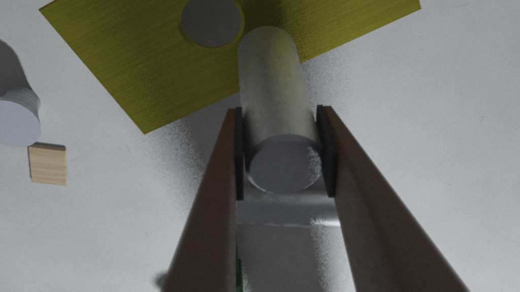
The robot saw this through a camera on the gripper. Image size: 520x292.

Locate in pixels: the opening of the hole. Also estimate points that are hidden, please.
(211, 22)
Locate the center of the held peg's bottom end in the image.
(266, 51)
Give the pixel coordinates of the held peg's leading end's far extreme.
(267, 73)
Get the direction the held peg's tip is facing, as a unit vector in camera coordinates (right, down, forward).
[-0.07, -0.64, 0.76]
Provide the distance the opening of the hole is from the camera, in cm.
19.4 cm
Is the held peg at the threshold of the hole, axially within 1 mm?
no
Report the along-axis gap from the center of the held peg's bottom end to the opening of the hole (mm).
14 mm
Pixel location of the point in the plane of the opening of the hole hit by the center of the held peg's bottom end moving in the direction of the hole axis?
(264, 35)
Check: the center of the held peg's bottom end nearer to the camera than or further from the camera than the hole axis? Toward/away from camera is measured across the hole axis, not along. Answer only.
further
